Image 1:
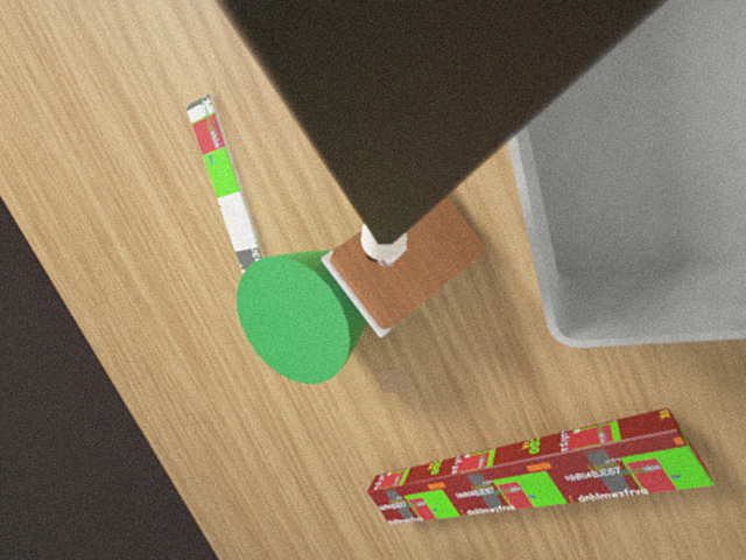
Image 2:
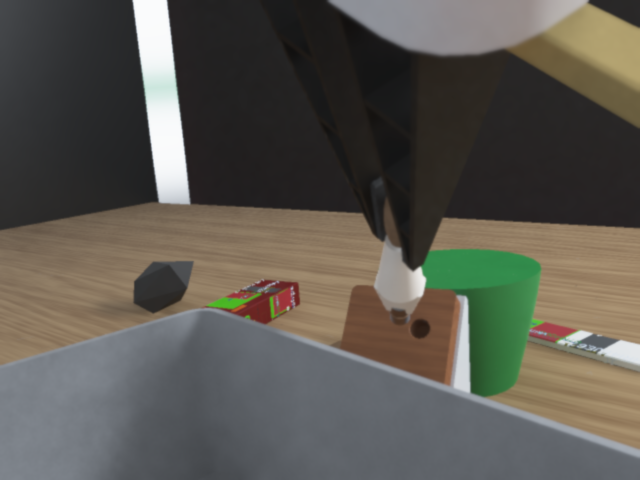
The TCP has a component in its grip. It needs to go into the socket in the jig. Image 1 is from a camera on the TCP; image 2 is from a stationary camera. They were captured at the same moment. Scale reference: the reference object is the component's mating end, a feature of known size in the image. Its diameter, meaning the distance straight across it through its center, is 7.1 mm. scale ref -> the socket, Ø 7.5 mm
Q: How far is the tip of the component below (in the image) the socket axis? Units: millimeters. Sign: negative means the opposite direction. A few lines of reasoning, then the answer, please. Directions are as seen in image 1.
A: Tip at (386, 258), socket at (374, 253)
Gap along the axis ≈ 9.2 mm
Pushed straight in, it lands at (380, 264)
Its miss has a component of 9.8 px down in the image
Scale that way ≈ 2.24 px/mm
Offset = 9.8 / 2.24 = 4.4 mm
So: +4.4
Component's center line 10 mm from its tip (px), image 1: (385, 250)
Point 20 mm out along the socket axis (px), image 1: (388, 239)
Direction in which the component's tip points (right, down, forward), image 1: [0.07, 0.25, 0.96]
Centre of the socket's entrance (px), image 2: (419, 328)
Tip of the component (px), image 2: (399, 317)
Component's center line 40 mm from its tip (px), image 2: (399, 249)
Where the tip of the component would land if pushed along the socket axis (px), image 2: (406, 325)
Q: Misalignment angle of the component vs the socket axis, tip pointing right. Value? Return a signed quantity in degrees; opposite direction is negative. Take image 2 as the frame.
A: -16
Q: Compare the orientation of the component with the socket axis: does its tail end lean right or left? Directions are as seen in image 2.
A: Right
